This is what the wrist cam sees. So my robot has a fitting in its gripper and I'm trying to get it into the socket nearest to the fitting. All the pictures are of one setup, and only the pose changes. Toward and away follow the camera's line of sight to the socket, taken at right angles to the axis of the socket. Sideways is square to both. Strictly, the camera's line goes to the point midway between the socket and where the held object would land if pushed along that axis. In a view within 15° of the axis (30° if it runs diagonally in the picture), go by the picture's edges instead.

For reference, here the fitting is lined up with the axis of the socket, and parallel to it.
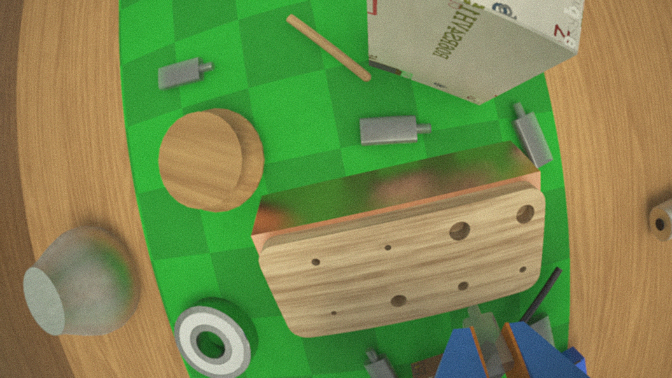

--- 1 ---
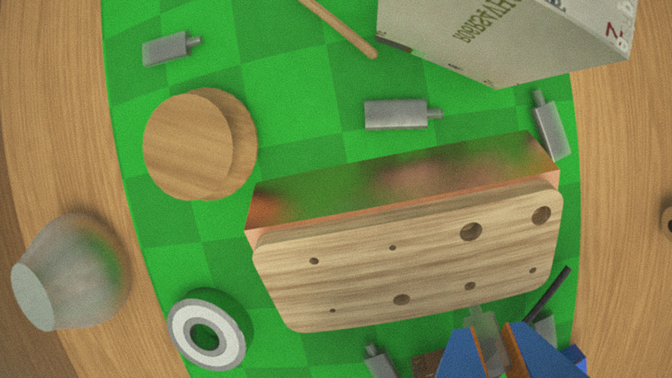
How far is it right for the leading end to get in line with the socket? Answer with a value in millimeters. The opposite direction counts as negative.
1

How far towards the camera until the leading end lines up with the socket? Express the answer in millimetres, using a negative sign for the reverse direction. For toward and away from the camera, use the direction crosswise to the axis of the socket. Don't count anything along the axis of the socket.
3

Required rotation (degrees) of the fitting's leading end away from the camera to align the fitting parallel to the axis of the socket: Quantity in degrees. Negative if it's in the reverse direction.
0

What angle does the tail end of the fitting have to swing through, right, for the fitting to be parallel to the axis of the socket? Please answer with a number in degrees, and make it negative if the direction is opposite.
0

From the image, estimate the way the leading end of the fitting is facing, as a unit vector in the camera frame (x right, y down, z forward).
[0.02, -0.50, 0.86]

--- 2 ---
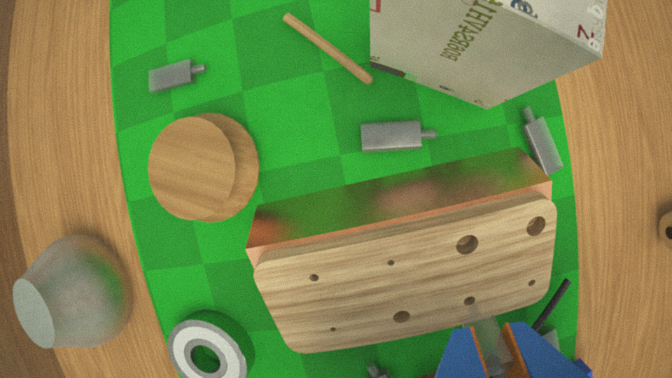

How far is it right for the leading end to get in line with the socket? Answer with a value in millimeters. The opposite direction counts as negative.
0

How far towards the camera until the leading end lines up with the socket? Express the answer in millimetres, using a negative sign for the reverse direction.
0

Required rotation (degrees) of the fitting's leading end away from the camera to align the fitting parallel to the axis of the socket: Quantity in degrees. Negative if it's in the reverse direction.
0

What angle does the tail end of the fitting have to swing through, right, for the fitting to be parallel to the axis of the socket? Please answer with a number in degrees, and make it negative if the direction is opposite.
0

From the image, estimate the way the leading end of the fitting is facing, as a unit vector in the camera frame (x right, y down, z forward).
[0.02, -0.40, 0.91]

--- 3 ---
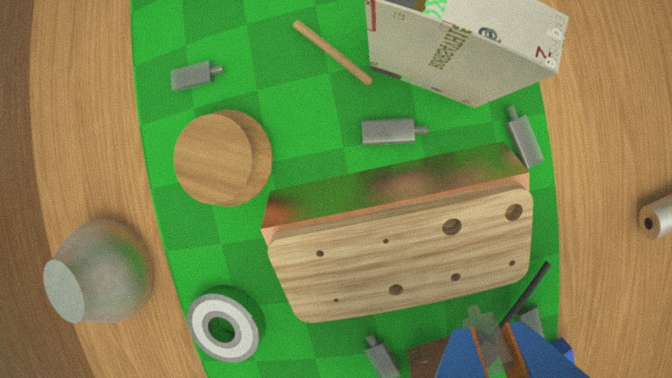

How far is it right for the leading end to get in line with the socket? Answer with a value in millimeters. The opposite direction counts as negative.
-2

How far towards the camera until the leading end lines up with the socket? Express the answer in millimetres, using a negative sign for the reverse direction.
-5

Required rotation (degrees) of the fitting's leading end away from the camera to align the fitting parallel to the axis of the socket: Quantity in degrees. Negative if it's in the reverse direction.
-1

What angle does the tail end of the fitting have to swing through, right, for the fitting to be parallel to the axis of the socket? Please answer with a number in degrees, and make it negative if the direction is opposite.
-2

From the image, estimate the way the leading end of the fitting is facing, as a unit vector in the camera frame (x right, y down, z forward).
[0.02, -0.40, 0.91]

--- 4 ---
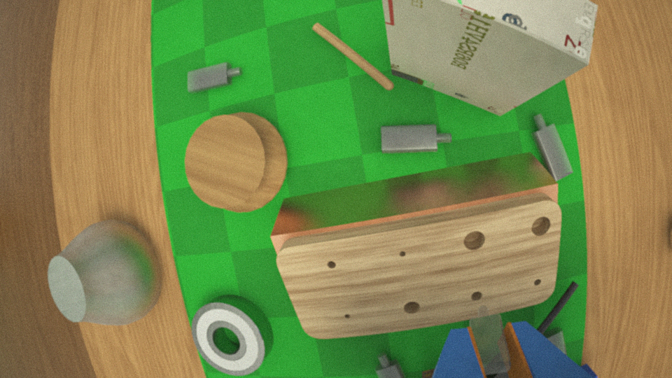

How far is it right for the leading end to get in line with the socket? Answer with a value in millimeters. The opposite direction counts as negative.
-1

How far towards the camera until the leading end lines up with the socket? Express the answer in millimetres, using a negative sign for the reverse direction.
-2

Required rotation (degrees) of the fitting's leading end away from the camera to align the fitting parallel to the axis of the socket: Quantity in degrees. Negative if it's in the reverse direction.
-4

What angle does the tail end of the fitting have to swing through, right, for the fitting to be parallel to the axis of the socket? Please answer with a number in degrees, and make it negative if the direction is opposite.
5

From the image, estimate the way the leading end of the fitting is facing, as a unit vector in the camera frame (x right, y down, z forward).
[0.22, -0.35, 0.91]

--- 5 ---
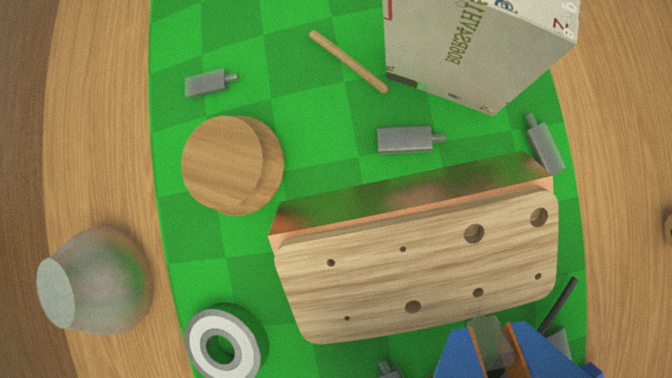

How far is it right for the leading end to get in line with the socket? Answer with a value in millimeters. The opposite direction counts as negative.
4

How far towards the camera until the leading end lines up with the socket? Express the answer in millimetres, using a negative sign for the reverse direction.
3

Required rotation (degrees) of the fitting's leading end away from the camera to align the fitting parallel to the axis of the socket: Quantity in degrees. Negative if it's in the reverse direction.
-9

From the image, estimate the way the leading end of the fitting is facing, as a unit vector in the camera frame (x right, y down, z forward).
[0.15, -0.17, 0.97]

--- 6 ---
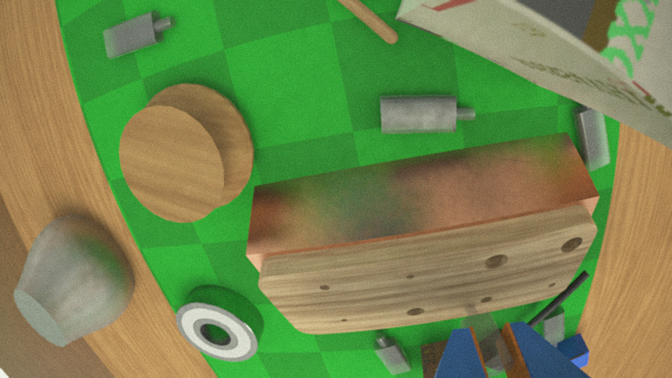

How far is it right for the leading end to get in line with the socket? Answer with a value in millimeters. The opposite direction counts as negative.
7

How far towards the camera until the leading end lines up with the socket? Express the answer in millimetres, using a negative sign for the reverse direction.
2

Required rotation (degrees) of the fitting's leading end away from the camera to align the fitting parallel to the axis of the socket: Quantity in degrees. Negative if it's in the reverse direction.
-16

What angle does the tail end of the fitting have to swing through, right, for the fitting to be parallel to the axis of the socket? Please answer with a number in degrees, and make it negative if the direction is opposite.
-11

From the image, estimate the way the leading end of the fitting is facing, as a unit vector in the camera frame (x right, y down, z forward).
[-0.04, -0.44, 0.90]

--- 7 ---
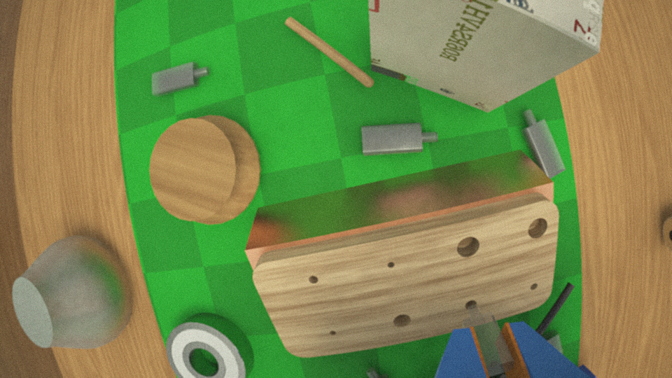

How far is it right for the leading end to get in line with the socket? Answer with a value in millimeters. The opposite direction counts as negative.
0

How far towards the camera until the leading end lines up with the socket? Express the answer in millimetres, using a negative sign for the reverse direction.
0

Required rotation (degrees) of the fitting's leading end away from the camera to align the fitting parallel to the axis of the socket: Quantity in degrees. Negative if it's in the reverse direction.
2

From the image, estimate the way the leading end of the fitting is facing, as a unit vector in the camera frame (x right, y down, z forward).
[0.02, -0.40, 0.91]
